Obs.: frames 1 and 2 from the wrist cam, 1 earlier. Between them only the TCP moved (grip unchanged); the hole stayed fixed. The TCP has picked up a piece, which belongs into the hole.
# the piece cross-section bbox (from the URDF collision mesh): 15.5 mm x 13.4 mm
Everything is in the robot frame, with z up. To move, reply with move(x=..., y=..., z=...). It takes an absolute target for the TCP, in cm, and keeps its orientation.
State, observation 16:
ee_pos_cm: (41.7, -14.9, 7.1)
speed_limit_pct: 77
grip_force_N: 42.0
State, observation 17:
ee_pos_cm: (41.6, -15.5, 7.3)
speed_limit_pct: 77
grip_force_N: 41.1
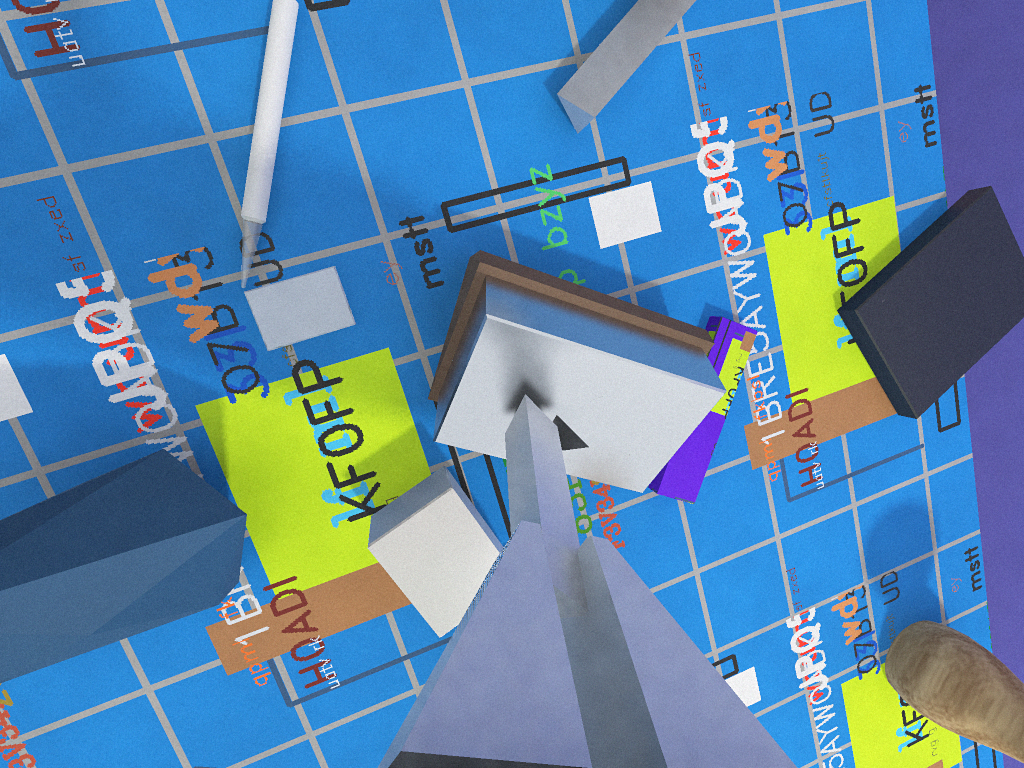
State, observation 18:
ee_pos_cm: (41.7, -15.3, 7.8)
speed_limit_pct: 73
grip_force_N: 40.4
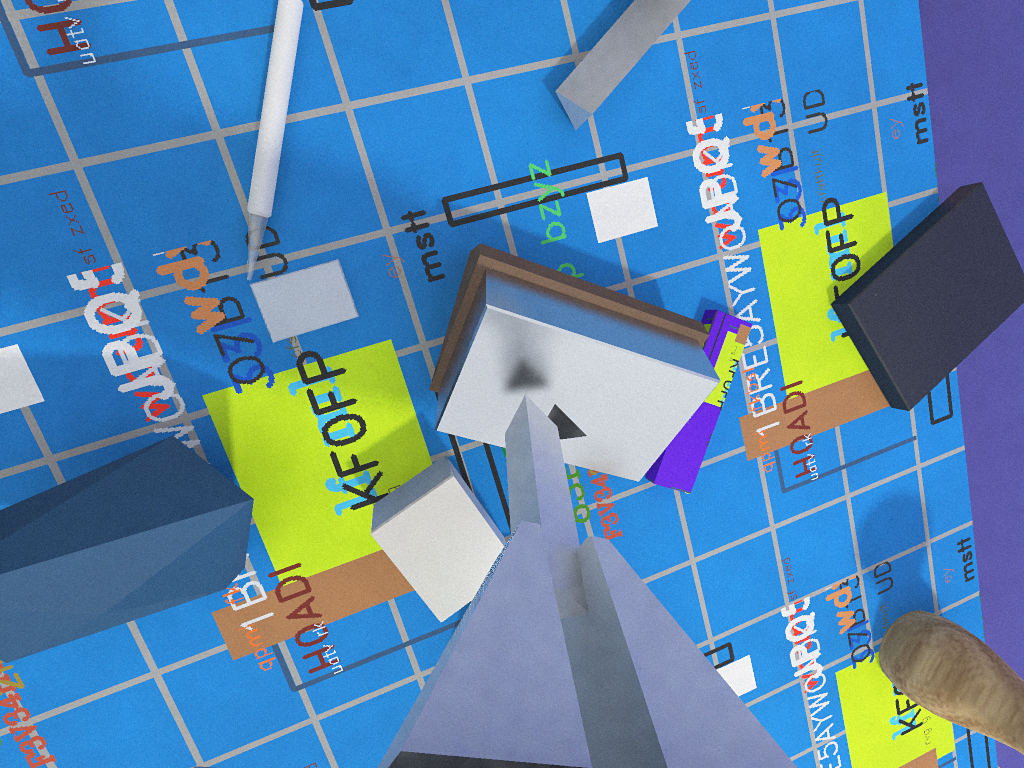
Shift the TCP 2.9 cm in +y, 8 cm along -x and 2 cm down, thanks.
move(x=33.7, y=-12.4, z=5.8)
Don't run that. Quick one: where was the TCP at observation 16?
(41.7, -14.9, 7.1)
